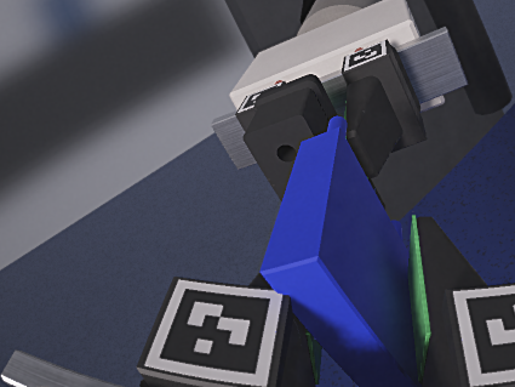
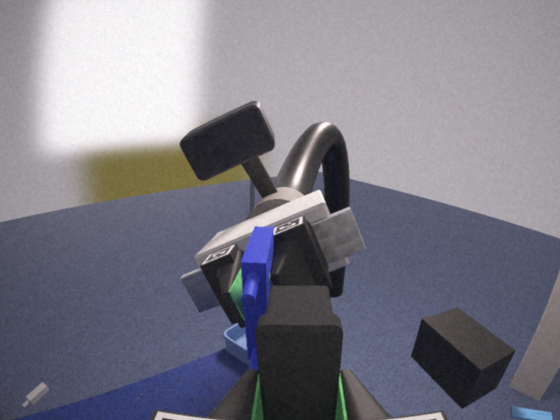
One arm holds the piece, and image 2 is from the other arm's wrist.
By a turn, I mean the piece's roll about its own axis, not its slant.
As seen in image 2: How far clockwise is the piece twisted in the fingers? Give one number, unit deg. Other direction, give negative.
24.5
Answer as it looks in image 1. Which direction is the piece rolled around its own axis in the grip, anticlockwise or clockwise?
Anticlockwise
